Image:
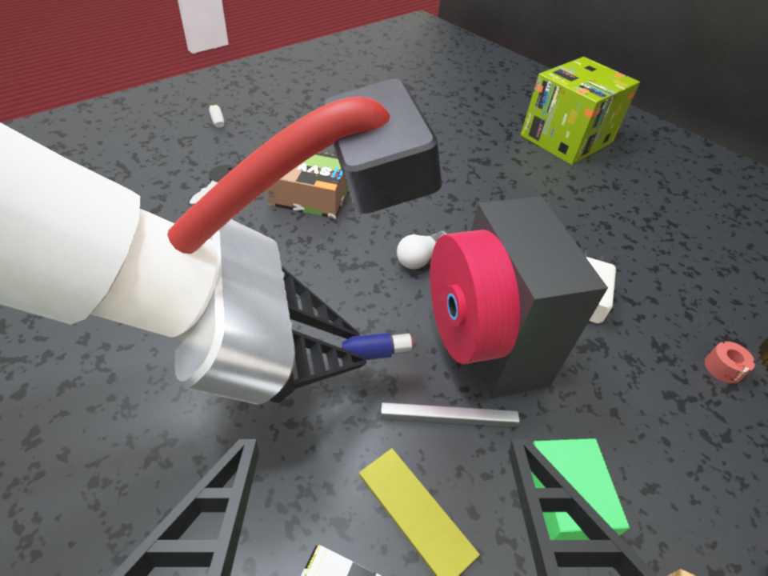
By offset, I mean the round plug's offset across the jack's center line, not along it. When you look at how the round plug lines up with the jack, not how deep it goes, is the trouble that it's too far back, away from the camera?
Yes
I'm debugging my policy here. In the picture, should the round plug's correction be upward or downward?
Upward
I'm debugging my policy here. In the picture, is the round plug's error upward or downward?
Downward
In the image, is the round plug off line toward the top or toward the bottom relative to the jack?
Toward the bottom
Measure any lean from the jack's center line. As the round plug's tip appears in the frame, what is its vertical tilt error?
Tip tilted down
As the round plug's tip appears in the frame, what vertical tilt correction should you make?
Tip tilted up
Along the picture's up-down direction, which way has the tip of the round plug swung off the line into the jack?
Downward
